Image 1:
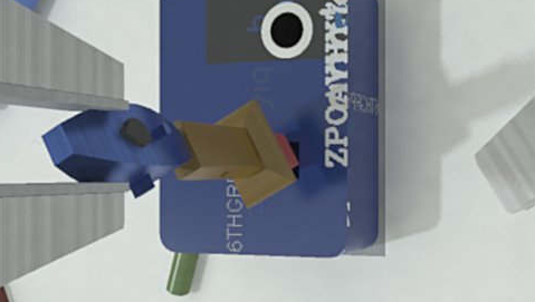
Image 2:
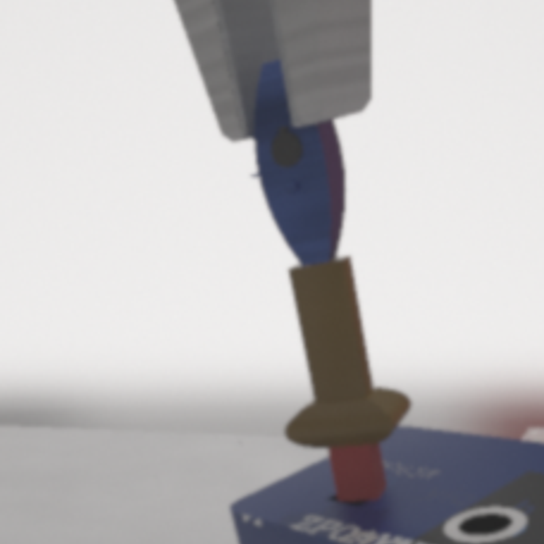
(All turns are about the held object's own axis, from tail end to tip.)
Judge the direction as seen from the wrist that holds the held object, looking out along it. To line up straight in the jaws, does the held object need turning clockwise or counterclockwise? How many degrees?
28° clockwise

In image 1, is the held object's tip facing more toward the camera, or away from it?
Away

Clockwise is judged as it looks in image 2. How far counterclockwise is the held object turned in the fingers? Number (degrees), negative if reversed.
28
